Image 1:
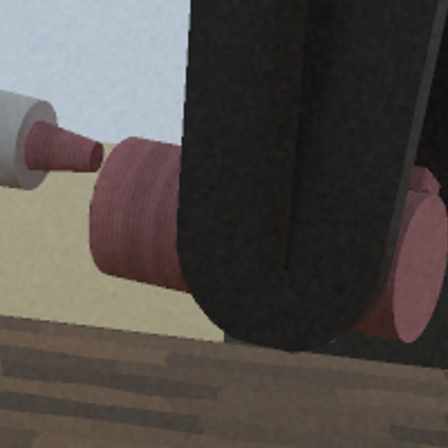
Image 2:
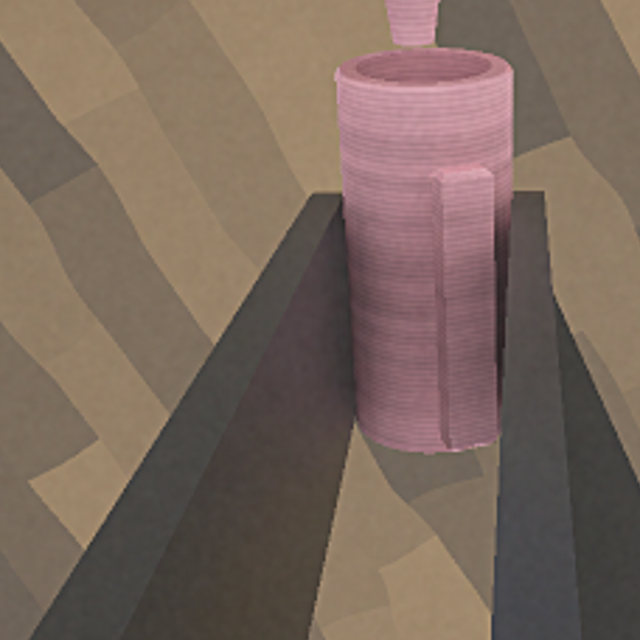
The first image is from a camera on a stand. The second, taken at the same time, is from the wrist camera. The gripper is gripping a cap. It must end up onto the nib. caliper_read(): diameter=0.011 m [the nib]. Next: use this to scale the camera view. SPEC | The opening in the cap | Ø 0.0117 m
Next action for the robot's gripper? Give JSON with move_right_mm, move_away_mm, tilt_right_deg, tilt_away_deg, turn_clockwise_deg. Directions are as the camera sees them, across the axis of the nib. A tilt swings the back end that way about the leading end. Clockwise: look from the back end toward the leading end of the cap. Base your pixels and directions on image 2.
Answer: {"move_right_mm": -0.8, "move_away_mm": -4.6, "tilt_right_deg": 0, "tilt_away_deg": 0, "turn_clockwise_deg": 0}
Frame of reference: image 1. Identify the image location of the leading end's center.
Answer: (119, 205)
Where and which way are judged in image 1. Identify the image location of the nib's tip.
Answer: (96, 157)
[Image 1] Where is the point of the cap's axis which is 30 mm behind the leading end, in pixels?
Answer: (386, 261)
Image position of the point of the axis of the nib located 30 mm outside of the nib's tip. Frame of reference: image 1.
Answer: (362, 210)
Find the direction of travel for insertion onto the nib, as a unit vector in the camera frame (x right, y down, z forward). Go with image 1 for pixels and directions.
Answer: [-0.84, -0.15, 0.52]
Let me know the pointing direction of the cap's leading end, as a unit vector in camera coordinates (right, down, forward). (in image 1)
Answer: [-0.84, -0.15, 0.52]
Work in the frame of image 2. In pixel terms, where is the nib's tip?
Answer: (413, 41)
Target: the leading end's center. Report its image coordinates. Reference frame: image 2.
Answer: (423, 66)
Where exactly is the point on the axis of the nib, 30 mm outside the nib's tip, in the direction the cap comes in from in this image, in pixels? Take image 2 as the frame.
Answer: (425, 372)
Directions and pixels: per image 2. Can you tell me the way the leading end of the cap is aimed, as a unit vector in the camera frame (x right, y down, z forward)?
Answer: [0.00, -0.92, -0.39]
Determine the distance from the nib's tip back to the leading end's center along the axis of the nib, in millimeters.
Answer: 3.1 mm
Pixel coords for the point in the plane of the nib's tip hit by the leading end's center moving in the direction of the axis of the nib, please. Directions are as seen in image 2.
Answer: (422, 30)
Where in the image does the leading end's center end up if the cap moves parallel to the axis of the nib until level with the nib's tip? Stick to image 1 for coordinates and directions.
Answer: (93, 200)
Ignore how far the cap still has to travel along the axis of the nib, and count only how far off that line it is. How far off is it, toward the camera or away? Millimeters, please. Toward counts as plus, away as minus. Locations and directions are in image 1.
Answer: -1.2 mm
